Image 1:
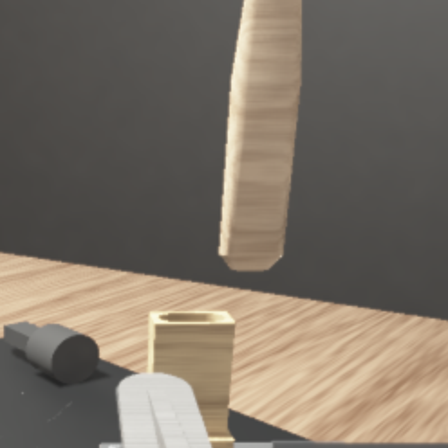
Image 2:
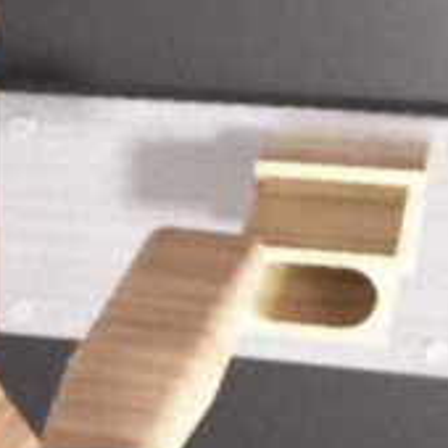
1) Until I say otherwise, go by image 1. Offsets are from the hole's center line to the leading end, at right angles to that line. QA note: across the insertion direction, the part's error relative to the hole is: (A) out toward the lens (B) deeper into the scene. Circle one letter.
A

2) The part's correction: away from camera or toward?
Away from the camera.

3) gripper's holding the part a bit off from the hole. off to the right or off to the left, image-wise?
to the right
